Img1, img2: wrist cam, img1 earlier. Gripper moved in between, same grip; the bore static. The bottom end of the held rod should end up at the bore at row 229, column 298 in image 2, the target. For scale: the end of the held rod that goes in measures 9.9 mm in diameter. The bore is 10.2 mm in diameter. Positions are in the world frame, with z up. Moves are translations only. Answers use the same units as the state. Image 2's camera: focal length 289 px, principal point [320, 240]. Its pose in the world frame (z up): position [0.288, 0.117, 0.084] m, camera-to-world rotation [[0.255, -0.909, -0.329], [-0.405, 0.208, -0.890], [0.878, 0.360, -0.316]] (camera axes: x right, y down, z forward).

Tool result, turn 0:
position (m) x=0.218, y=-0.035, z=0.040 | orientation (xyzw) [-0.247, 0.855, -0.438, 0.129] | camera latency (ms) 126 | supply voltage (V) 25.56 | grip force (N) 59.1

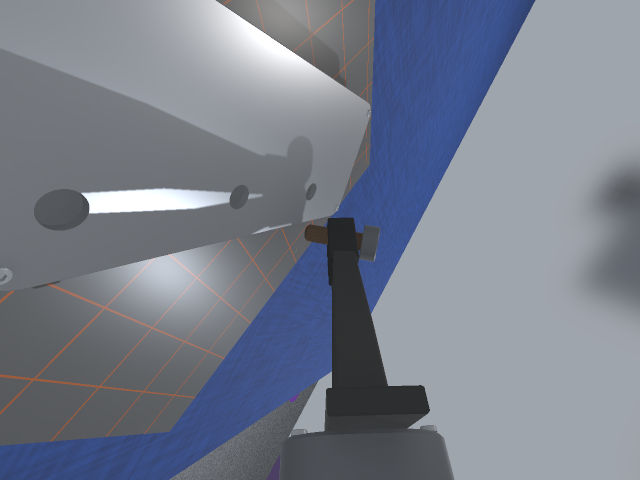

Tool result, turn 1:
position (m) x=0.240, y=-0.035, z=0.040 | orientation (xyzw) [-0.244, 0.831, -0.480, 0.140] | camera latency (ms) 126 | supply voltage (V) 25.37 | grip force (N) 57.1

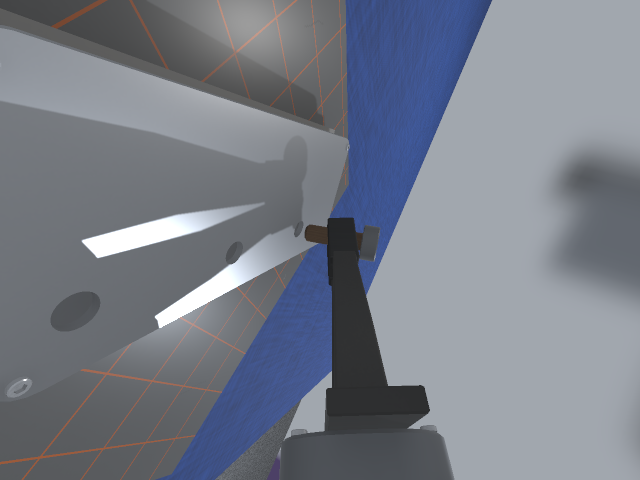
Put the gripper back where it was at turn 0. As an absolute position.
x=0.218, y=-0.035, z=0.040

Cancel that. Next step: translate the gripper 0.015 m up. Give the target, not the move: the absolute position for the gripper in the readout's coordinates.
x=0.240, y=-0.035, z=0.055

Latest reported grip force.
57.1 N
